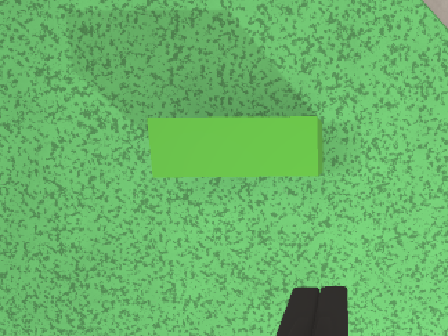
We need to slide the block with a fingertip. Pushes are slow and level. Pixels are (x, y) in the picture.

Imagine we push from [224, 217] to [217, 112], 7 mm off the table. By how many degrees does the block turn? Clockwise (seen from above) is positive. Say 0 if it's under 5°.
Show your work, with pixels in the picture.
In the picture, it goes mostly up.
The center of mass is at [245, 147]. Projected to the push's height, it's at [252, 147].
The push's line passes left of the center of mass.
Pushing up, left of the center of mass, turns it clockwise.
Answer: 48
